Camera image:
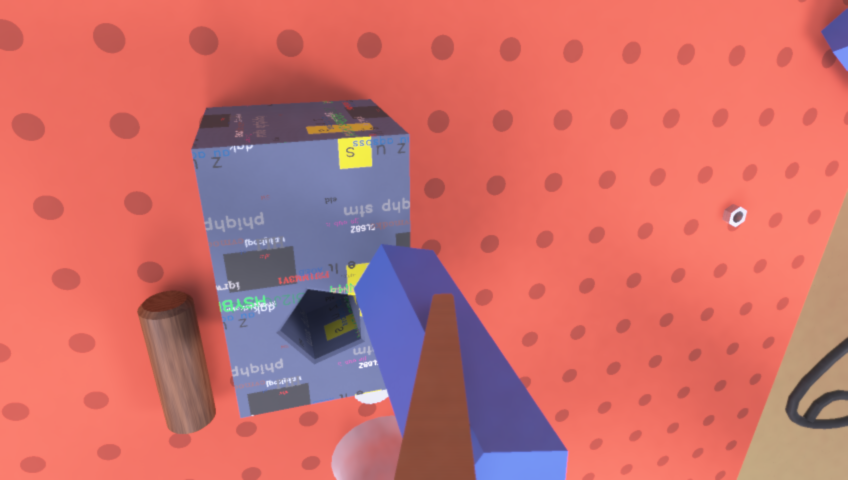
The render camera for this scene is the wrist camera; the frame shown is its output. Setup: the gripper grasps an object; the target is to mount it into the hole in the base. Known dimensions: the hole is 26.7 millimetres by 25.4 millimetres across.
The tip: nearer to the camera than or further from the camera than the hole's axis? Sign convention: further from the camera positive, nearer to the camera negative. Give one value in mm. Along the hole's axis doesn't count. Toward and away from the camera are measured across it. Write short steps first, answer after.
Tip at (398, 280), hole at (325, 324)
Gap along the axis ≈ 11.0 mm
Pushed straight in, it lands at (390, 264)
Its miss has a component of 34.7 px nearer to the camera
Scale that way ≈ 2.7 px/mm
Offset = 34.7 / 2.7 = 12.9 mm
Final answer: -12.9
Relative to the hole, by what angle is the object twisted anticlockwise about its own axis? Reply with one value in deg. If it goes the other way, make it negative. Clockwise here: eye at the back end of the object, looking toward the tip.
3
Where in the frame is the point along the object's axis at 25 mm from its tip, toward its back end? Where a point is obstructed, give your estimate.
(421, 327)
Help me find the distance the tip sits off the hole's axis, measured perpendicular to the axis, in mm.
28.6
